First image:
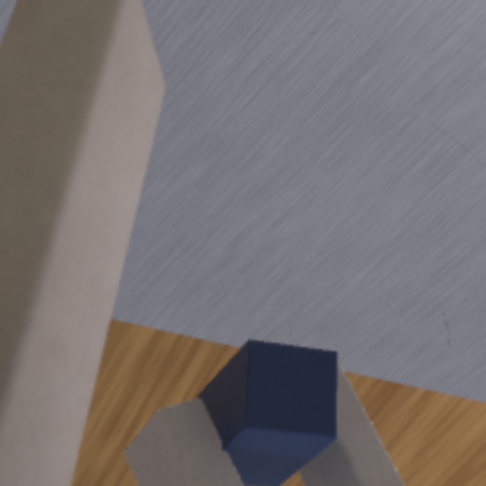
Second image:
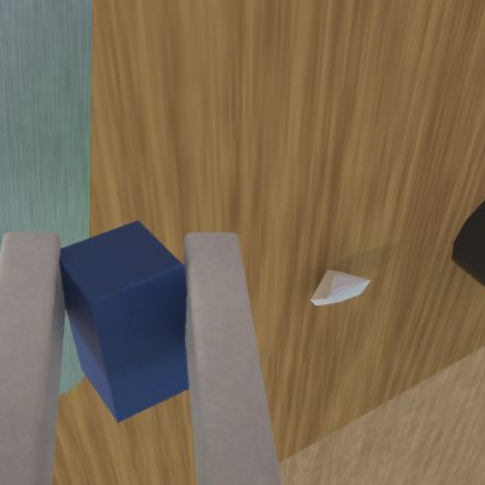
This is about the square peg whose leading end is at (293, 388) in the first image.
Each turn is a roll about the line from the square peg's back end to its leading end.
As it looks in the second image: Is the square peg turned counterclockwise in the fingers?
yes
